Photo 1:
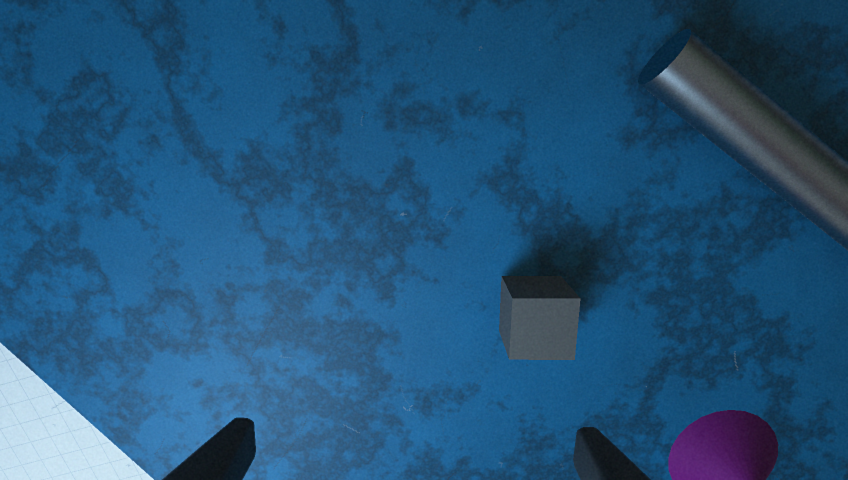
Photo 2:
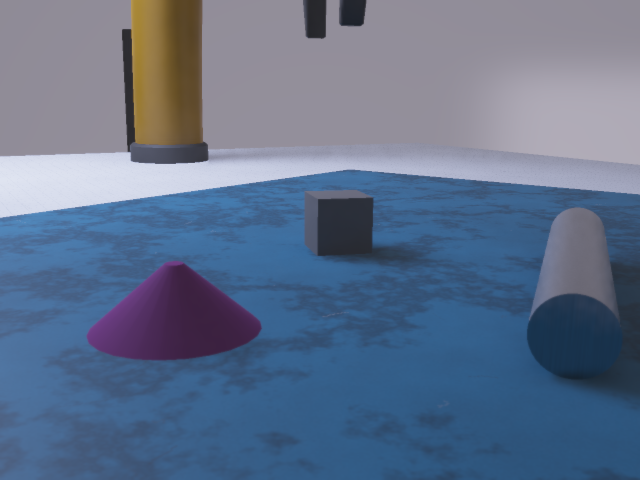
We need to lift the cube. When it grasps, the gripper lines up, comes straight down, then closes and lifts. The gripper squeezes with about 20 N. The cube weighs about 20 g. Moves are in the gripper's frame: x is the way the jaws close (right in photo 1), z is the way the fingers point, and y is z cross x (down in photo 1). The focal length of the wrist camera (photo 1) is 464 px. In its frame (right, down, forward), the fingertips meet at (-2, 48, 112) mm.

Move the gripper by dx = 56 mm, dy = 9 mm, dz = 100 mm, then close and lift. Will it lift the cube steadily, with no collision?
Yes

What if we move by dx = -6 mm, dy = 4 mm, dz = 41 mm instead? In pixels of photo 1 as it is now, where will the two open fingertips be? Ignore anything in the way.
(280, 365) and (514, 371)

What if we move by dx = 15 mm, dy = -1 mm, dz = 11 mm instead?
(328, 407) and (620, 415)
